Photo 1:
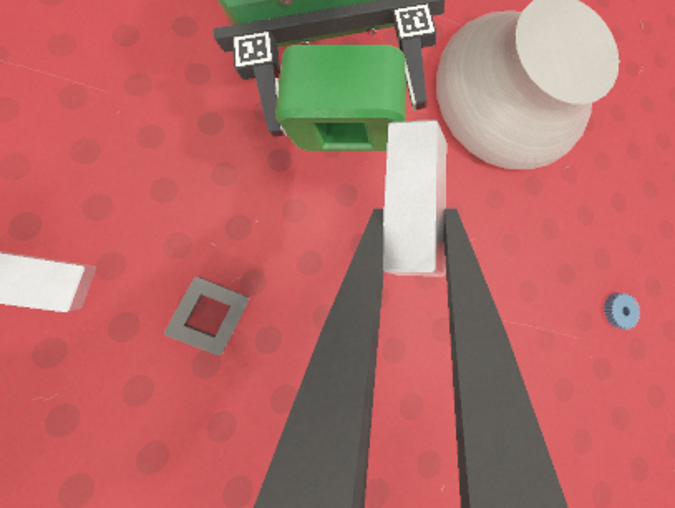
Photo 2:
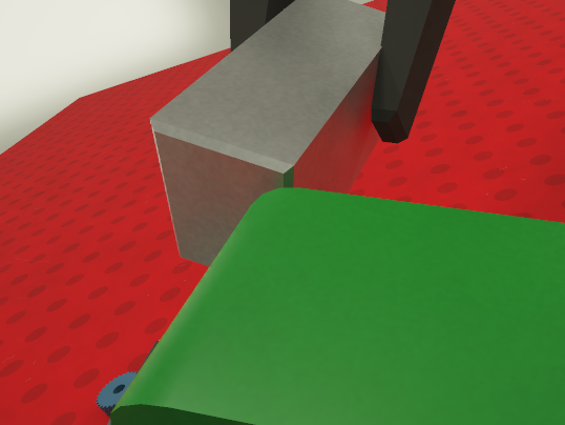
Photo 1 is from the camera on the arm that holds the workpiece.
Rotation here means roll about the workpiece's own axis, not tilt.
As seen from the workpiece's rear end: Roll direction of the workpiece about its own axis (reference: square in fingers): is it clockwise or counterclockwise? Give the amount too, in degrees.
12 degrees counterclockwise

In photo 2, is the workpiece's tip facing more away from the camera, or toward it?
toward

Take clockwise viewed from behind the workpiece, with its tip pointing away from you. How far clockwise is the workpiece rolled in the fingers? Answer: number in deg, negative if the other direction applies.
-12

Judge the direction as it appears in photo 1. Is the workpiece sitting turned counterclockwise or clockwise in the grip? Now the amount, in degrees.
12 degrees counterclockwise

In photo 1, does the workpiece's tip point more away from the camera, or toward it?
away

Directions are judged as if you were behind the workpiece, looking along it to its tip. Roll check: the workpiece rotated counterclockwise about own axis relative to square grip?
yes
